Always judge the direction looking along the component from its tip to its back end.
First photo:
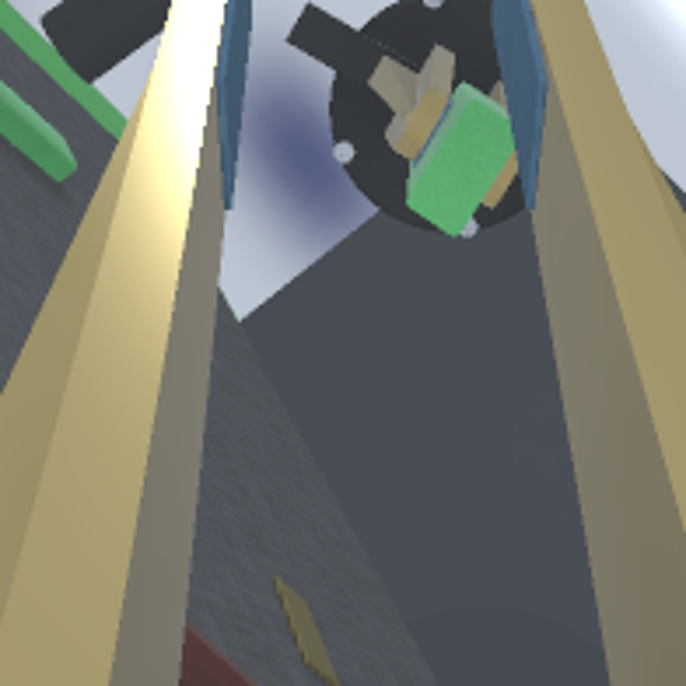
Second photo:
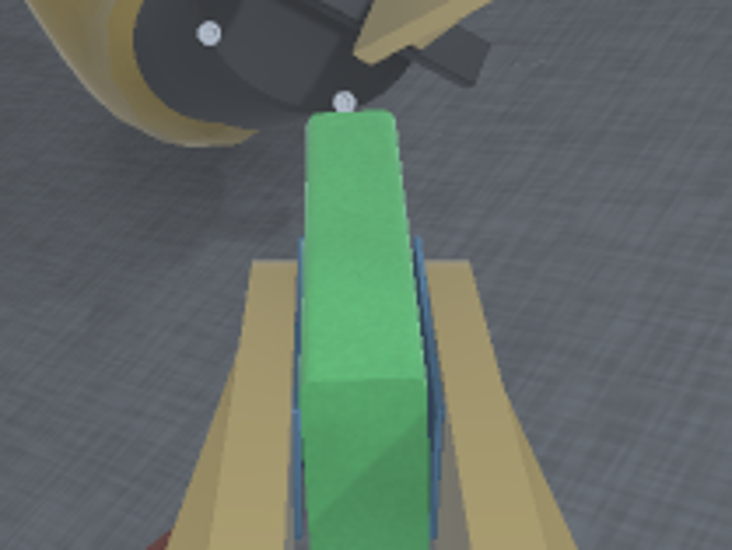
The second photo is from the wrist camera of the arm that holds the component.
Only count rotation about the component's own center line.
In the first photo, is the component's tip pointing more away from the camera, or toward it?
toward

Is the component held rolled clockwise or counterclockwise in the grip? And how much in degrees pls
3° clockwise
